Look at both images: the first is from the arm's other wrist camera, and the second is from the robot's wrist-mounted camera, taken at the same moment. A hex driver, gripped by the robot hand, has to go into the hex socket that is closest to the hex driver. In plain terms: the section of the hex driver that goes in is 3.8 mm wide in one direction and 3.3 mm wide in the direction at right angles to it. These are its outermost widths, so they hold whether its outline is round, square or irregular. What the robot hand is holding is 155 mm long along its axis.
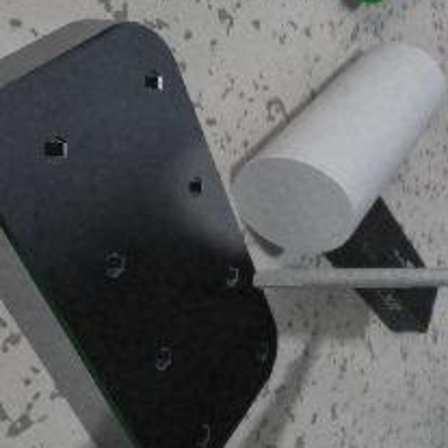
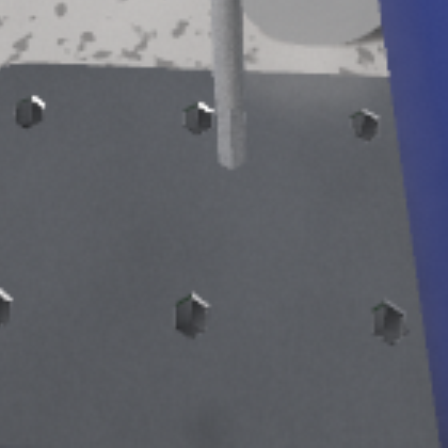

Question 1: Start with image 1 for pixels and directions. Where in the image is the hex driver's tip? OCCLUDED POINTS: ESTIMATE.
(257, 279)
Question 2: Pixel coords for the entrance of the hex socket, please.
(115, 264)
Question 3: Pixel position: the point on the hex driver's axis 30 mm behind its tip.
(407, 277)
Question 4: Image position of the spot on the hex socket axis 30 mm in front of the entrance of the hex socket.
(275, 272)
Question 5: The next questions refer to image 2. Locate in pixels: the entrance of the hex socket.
(191, 316)
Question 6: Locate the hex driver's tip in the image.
(232, 156)
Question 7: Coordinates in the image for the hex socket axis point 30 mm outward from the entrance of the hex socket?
(205, 135)
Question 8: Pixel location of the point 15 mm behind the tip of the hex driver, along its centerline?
(228, 62)
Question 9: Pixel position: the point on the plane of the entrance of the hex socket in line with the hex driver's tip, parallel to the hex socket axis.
(219, 302)
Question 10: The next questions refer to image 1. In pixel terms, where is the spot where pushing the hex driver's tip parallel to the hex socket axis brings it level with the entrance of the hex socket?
(128, 273)
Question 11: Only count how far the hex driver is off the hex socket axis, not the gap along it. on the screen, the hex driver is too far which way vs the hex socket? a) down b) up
a
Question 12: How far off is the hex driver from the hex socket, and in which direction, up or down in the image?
2 mm down
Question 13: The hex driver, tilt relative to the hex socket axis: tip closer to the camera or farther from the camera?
Farther
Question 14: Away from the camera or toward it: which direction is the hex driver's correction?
Toward the camera.
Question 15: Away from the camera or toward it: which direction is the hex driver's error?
Away from the camera.
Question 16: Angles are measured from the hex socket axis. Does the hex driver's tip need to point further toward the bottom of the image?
No
